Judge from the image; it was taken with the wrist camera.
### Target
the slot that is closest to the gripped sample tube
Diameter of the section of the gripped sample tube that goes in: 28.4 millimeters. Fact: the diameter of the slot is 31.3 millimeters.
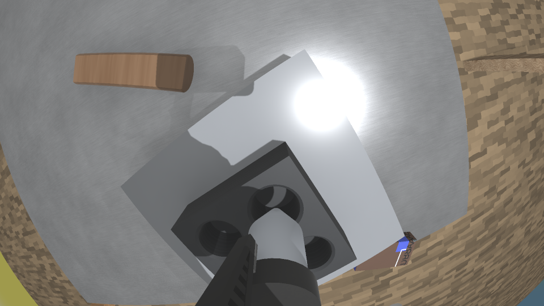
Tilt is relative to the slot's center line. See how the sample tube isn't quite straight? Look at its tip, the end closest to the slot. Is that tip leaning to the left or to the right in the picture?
Right
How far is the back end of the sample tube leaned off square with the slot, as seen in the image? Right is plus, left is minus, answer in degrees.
-2°
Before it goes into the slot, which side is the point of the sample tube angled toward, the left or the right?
It's angled toward the right.
